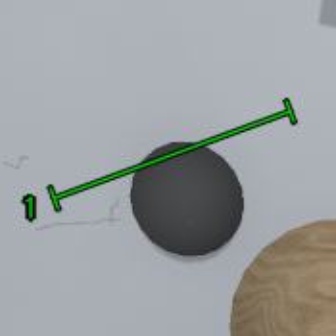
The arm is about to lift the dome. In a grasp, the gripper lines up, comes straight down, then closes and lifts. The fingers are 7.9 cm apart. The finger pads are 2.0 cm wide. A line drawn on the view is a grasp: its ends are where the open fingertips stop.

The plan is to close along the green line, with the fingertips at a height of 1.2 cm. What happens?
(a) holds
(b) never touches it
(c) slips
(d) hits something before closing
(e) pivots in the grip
c
